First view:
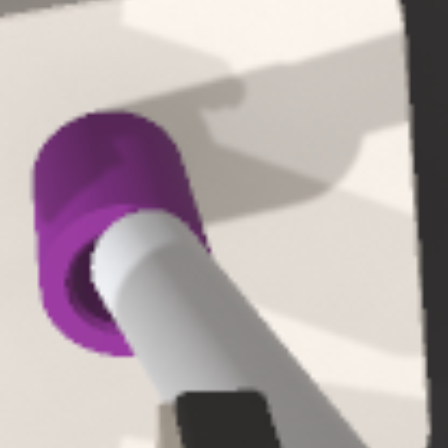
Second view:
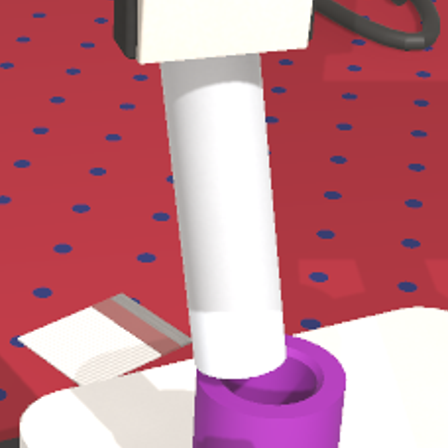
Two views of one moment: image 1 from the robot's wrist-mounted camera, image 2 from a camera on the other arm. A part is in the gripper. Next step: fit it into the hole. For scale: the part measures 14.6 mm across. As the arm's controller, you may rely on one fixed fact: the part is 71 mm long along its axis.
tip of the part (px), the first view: x=144, y=261
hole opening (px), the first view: x=127, y=282
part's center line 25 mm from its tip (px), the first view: x=211, y=357
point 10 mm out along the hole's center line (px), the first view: x=135, y=325
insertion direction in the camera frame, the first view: [0.01, -0.39, 0.92]
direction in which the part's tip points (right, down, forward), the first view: [-0.18, -0.29, 0.94]
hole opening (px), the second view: x=271, y=373
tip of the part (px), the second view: x=240, y=358
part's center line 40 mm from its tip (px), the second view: x=215, y=115
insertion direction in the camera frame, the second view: [0.00, 0.84, 0.55]
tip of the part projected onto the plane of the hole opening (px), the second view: x=239, y=371
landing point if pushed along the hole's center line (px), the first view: x=142, y=251
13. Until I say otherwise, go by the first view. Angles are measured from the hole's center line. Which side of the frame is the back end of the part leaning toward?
Right
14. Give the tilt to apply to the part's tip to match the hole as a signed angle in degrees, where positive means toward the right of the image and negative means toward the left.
+11.6°
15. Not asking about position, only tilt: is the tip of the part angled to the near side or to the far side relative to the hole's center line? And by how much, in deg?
far side, 3.2°
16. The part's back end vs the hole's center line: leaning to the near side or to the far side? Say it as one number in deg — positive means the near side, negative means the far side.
3.2
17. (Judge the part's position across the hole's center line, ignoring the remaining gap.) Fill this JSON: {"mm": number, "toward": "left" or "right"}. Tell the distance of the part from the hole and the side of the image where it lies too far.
{"mm": 2.8, "toward": "right"}
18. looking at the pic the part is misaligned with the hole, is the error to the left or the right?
to the right
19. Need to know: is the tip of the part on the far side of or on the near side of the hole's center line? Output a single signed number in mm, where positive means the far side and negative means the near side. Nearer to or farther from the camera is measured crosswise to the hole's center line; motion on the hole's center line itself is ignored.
-4.2
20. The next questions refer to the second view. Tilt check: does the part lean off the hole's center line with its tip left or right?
right
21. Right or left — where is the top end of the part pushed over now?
It is pushed over to the left.
